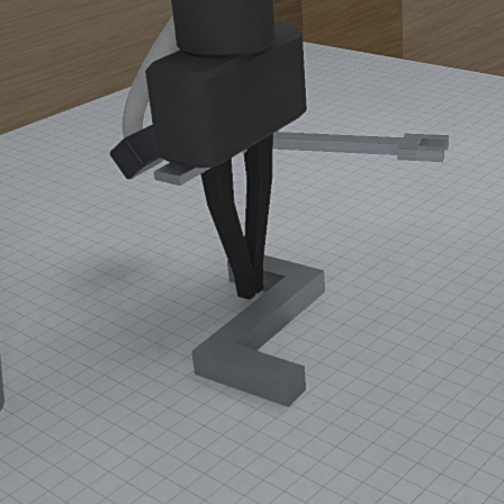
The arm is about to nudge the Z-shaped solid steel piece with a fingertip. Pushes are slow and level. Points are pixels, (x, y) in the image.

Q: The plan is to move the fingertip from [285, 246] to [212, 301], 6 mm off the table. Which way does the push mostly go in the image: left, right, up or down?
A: left

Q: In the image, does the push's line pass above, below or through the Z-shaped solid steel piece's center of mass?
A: Above it

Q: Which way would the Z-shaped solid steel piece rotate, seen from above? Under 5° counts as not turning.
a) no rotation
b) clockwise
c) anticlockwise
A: c
